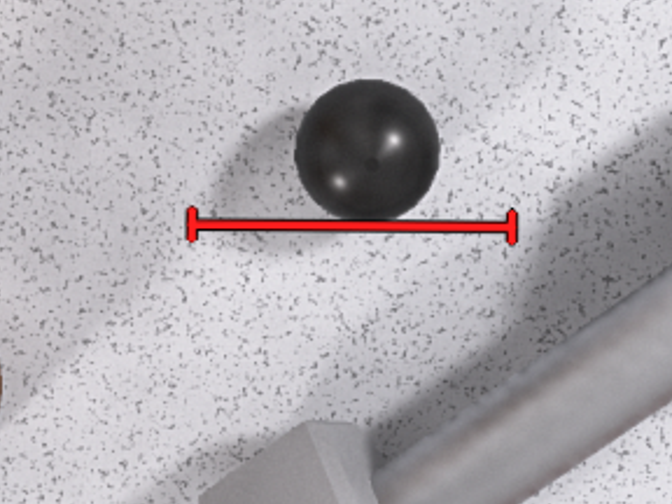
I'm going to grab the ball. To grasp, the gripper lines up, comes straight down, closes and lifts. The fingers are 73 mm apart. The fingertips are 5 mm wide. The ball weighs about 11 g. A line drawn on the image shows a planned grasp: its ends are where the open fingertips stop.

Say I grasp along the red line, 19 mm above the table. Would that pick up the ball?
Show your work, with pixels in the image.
Open fingertips: (192, 224) and (512, 227)
Way in: clear.
The fingers overlap it by 6 mm from their tips.
They only catch its edge, so the first finger pushes it aside.
Answer: No.
